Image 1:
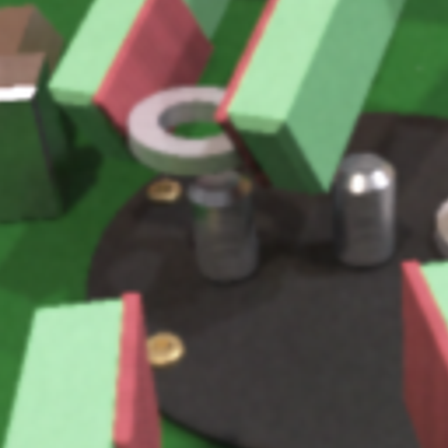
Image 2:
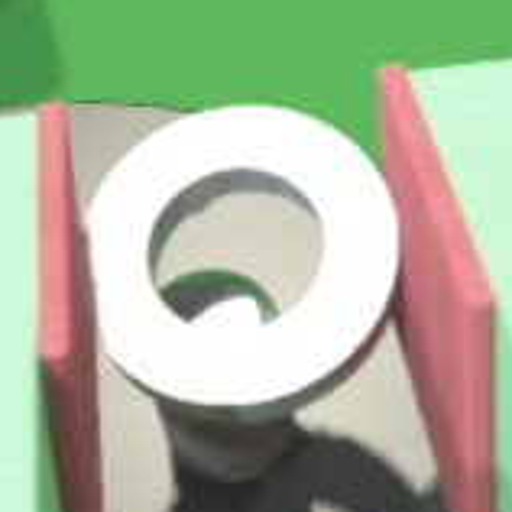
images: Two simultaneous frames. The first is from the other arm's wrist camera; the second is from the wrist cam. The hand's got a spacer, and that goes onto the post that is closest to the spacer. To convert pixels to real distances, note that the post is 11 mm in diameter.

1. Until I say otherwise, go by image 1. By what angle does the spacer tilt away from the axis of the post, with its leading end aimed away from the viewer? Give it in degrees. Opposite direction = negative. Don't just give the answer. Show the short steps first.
If it were straight, the spacer would be seen about 60° from end-on
It's seen about 58° from end-on
Its upper end leans 60 - 58 = 2° toward the viewer, so its leading end points away from the viewer
Answer: +2
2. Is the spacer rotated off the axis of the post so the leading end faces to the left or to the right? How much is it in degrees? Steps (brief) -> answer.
Leading end at (196, 140)
10 mm back along its center line: (194, 88)
If it were straight, that would be at (189, 88)
The difference has a component of 5.2 px to the right
At about 6.1 px/mm, that's 5.2 / 6.1 = 0.9 mm
Its upper end leans asin(0.9 / 10) = 5° that way, so its leading end points to the left
Answer: Left, 5°
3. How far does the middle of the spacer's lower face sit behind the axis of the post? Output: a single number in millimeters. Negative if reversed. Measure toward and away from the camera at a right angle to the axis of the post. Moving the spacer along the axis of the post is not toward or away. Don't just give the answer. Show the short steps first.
Image 1: leading end at (196, 140), post at (218, 180)
Image 2: leading end at (244, 272), post at (207, 324)
Let g be the gap along the axis, d the offset away from image 1's camera, and s the offset to the right in image 1
s ≈ -2.9 mm
In image 1 it looks 7.1 mm out along the axis: 0.84 g + 0.54 d + 0.01 s = 7.1
In image 2 it looks 2.9 mm out along the axis: 0.43 g - 0.78 d - 0.45 s = 2.9
Solving: g = 7.2 mm, d = 1.9 mm
Answer: +1.9
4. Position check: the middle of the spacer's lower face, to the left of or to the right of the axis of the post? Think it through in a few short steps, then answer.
Leading end at (196, 140), post at (218, 180)
Gap along the axis ≈ 7.3 mm
Pushed straight on, it lands at (201, 176)
Its miss has a component of 16.5 px to the left
Scale that way ≈ 5.76 px/mm
Offset = 16.5 / 5.76 = 2.9 mm
Answer: Left
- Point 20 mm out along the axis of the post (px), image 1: (205, 76)
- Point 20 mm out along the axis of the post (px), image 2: (176, 193)
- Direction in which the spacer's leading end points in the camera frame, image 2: [0.17, 0.55, 0.82]
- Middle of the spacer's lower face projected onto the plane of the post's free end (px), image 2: (252, 316)
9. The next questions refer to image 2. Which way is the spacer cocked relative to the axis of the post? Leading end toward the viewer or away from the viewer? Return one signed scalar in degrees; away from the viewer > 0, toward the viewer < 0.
+1
